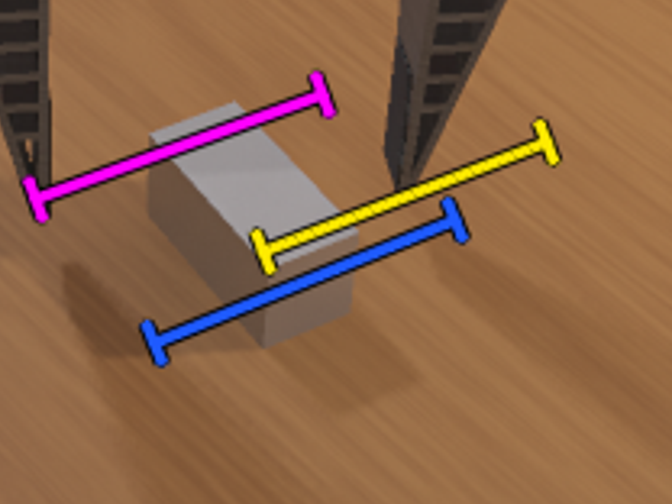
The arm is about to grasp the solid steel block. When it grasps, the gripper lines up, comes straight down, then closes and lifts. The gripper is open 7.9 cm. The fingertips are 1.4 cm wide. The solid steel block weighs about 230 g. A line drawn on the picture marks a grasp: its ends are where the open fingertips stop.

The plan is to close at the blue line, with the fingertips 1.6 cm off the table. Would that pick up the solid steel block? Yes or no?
Yes
